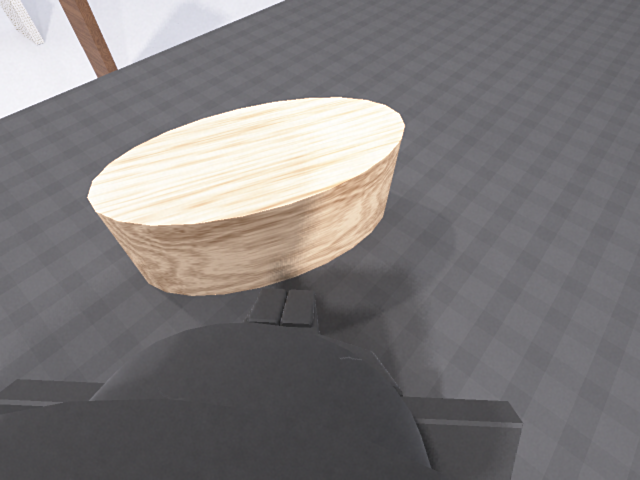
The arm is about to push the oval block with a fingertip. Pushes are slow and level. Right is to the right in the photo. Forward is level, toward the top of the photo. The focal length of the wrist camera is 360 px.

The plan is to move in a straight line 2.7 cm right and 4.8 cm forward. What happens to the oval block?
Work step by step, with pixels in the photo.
The push goes from (287, 325) to (365, 207).
In the photo, it goes mostly up.
The center of mass is at (267, 194). Projected to the push's height, it's at (269, 211).
The push's line passes right of the center of mass.
Pushing up, right of the center of mass, turns it counterclockwise.
Answer: It slides, and turns counterclockwise by about 20° (seen from above).
